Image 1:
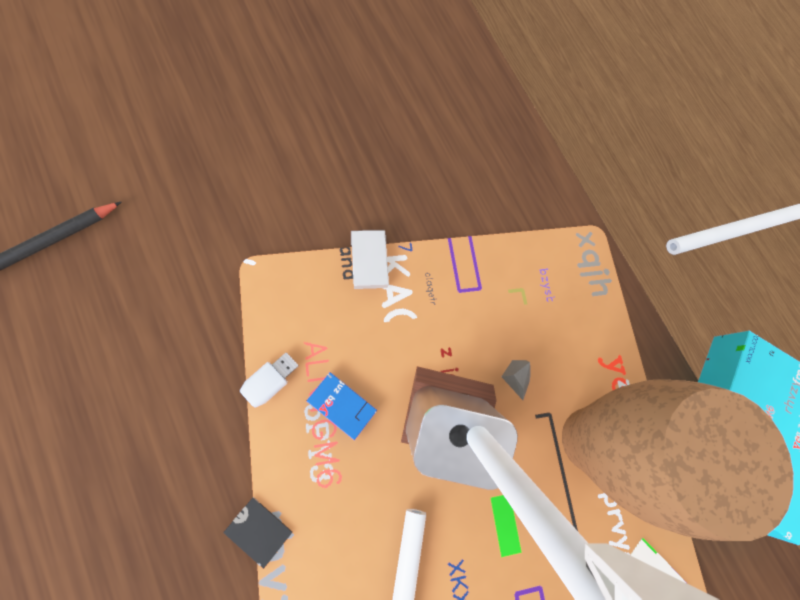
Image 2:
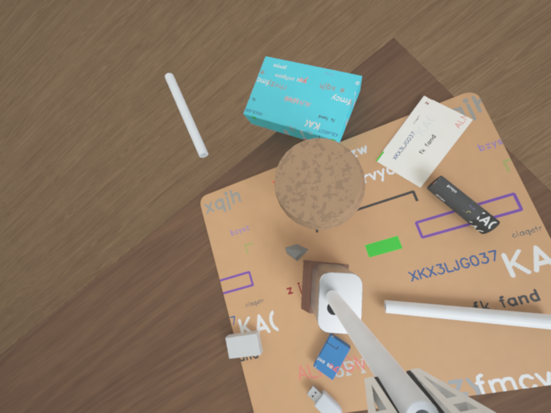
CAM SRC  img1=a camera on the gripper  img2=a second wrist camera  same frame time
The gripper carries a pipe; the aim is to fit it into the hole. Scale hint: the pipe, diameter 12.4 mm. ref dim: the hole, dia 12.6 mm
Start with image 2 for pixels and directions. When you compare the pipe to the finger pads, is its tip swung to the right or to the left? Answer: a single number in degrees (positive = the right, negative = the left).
0
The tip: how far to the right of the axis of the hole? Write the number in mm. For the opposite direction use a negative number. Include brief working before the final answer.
Tip at (332, 297), hole at (333, 308)
Gap along the axis ≈ 0.1 mm
Pushed straight in, it lands at (332, 297)
Its miss has a component of 1.0 px to the left
Scale that way ≈ 1.1 px/mm
Offset = 1.0 / 1.1 = 0.9 mm
Answer: -0.9
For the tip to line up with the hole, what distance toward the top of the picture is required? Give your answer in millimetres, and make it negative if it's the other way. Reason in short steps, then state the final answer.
Tip at (332, 297), hole at (333, 308)
Gap along the axis ≈ 0.1 mm
Pushed straight in, it lands at (332, 297)
Its miss has a component of 11.0 px toward the top of the picture
Scale that way ≈ 1.12 px/mm
Offset = 11.0 / 1.12 = 9.8 mm
Answer: -9.8
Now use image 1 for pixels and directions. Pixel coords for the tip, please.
(478, 437)
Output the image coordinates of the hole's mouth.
(460, 435)
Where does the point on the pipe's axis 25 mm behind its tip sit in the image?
(491, 454)
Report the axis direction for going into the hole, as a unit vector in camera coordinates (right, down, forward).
[-0.07, 0.00, 1.00]
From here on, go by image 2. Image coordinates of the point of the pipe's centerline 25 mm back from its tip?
(339, 306)
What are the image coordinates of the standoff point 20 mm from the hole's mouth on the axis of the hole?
(339, 316)
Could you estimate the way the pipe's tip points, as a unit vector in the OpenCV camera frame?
[0.01, 0.07, 1.00]
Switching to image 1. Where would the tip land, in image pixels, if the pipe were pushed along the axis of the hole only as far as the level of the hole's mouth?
(477, 437)
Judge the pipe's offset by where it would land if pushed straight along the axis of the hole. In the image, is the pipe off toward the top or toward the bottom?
Bottom
